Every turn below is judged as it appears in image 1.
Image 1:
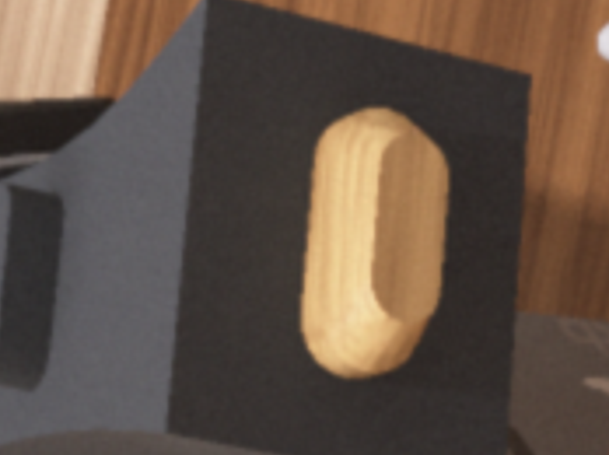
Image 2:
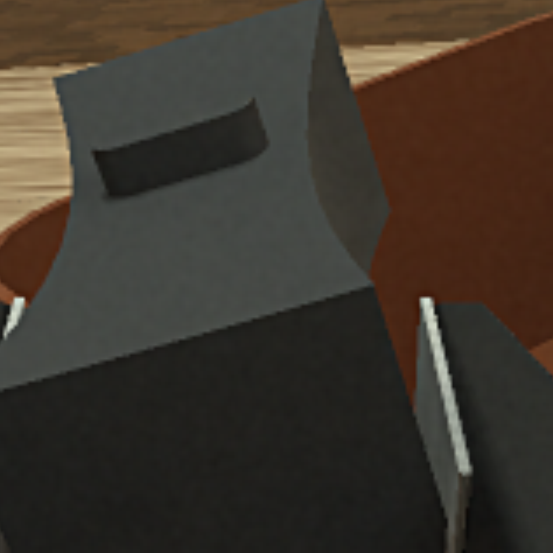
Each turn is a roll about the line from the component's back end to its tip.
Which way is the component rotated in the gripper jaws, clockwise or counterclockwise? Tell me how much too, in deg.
clockwise, 18 degrees
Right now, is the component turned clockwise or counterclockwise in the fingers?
clockwise
